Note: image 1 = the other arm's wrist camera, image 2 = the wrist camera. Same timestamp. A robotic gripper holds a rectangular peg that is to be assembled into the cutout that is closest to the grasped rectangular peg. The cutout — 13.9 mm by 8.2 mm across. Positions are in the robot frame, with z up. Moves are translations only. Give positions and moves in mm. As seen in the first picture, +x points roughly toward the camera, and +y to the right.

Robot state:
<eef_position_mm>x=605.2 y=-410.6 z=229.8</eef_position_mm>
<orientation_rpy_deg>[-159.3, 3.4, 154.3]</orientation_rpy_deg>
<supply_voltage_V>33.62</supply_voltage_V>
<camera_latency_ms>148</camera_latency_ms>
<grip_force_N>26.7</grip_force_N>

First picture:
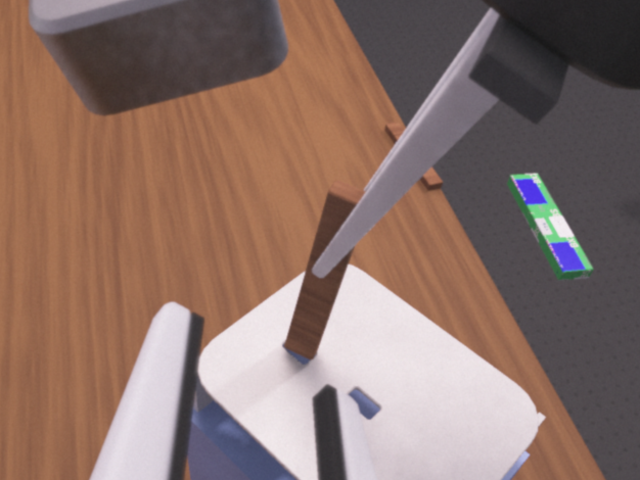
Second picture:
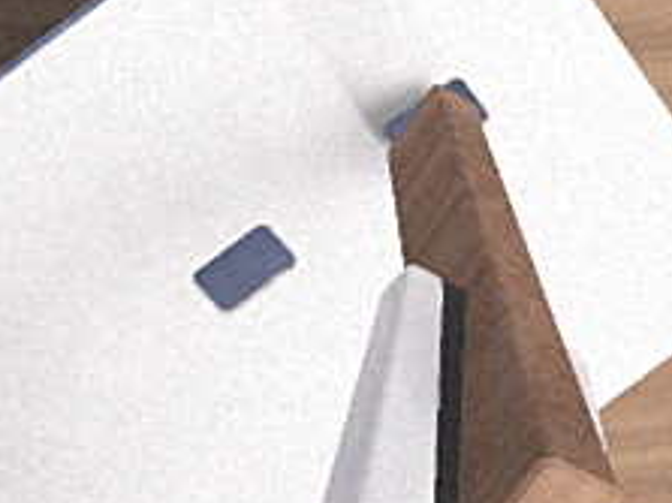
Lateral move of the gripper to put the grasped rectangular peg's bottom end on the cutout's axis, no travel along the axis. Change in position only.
x=-1.1 y=-0.6 z=0.0
